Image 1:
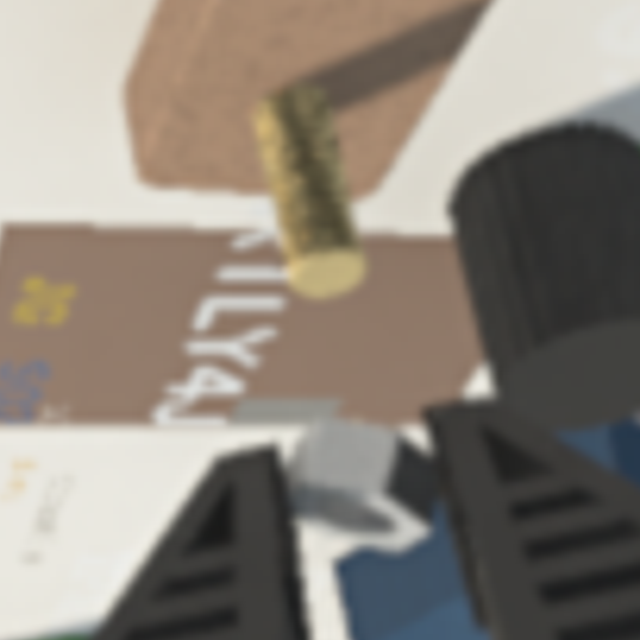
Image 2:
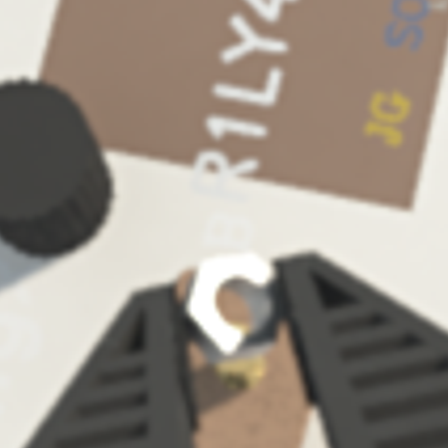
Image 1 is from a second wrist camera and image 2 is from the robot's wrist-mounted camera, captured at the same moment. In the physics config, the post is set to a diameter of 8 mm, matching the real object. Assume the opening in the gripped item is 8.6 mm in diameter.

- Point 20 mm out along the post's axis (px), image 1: (366, 454)
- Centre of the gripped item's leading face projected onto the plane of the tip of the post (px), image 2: (230, 341)
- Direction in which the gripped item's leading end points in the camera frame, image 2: [-0.29, 0.28, 0.91]
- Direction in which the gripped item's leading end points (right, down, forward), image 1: [0.26, -0.91, 0.32]
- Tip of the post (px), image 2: (234, 348)

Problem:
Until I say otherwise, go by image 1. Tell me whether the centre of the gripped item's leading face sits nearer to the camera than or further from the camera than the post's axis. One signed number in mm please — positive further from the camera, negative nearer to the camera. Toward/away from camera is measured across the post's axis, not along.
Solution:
+1.1

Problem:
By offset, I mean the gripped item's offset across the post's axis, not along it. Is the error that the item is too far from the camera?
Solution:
Yes
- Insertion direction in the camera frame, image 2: [0.12, 0.16, 0.98]

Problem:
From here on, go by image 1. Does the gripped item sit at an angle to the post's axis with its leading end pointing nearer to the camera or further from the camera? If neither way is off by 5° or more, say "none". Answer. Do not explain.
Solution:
none
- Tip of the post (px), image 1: (327, 275)
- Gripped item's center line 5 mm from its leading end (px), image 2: (236, 306)
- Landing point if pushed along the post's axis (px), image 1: (333, 280)

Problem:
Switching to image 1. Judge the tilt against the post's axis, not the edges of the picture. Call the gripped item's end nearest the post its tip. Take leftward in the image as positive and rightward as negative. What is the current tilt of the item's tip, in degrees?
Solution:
-25°

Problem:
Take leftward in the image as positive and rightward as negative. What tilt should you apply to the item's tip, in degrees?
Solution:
25°
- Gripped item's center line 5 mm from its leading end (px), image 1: (357, 499)
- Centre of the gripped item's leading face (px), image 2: (223, 318)
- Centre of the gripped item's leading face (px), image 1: (370, 450)

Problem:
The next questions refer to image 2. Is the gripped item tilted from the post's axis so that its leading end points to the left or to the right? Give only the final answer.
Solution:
Left

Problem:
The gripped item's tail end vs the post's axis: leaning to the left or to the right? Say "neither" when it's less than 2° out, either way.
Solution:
Right
